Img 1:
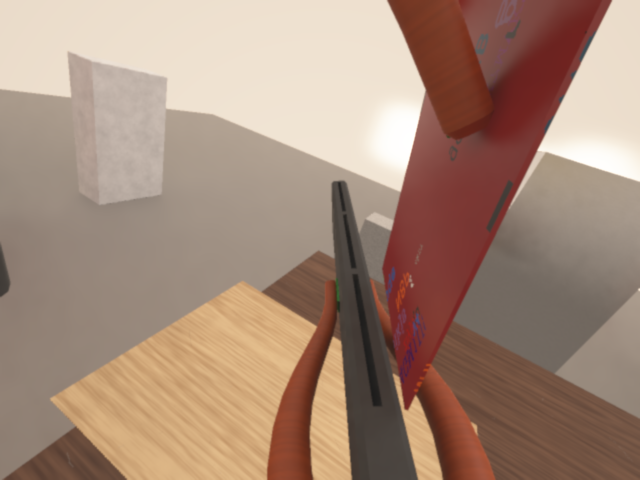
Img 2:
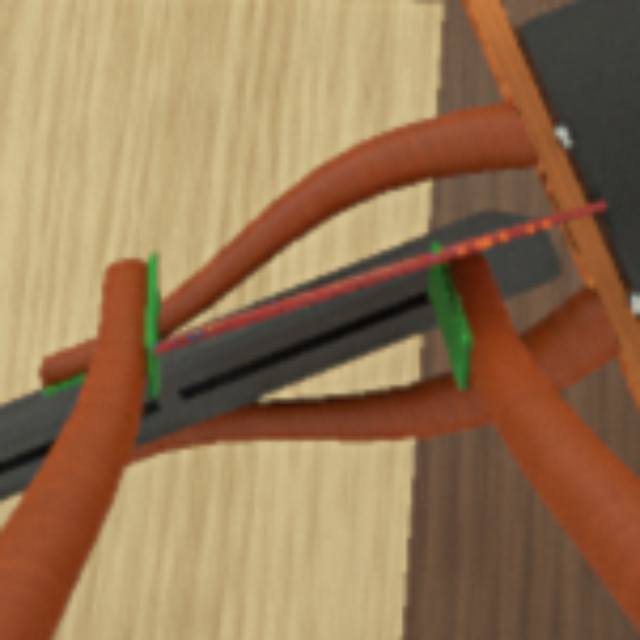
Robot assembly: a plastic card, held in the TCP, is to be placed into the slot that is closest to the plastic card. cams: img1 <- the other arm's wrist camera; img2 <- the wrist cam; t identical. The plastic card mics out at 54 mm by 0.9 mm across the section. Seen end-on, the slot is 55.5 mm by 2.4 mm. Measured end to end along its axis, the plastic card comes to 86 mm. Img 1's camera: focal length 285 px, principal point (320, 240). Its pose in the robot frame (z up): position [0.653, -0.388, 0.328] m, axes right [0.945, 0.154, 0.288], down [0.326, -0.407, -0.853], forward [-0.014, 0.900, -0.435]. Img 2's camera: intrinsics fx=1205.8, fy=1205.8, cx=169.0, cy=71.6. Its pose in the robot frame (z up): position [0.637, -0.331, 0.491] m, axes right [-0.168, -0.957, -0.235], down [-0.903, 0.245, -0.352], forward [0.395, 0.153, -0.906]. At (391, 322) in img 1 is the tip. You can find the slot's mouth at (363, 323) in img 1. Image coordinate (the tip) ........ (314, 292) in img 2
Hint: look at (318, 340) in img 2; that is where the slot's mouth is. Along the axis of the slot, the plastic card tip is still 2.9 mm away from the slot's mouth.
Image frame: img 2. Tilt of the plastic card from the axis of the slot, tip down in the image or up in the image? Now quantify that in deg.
7° down

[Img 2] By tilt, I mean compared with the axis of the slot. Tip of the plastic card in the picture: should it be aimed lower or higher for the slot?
higher

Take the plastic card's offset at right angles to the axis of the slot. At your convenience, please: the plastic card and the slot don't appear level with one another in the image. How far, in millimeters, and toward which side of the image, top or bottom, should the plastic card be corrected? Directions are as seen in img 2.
Toward the bottom, 9 mm

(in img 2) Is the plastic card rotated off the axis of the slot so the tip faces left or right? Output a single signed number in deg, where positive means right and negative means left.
-2

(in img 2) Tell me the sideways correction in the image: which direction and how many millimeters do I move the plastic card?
Right, 1 mm

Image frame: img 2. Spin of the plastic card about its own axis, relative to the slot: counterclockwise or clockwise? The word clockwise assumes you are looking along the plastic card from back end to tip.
clockwise

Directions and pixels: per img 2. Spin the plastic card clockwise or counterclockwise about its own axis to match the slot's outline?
counterclockwise

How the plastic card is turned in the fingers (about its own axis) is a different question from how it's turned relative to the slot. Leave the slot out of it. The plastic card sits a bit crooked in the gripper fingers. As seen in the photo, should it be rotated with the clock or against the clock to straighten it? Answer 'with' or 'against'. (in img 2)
with

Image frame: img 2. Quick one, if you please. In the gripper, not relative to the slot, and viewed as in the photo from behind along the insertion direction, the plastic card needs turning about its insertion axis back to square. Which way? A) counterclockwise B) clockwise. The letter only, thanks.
B

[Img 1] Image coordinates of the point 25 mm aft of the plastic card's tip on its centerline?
(410, 263)

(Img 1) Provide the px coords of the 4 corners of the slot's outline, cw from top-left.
(352, 274), (357, 274), (382, 406), (372, 406)

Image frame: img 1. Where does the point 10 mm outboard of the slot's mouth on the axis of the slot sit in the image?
(364, 301)

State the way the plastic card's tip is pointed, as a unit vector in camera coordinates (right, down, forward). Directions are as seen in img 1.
[-0.06, 0.82, 0.57]

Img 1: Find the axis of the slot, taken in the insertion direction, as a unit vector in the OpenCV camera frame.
[0.04, 0.86, 0.50]

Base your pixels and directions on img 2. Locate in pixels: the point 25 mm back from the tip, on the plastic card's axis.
(328, 289)

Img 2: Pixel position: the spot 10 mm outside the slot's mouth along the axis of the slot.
(322, 349)

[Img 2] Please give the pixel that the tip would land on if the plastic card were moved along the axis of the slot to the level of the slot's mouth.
(313, 290)

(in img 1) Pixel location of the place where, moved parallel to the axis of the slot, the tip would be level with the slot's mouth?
(391, 329)

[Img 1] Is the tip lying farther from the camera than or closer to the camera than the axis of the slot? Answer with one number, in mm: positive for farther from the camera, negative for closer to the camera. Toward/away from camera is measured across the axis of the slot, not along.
-1
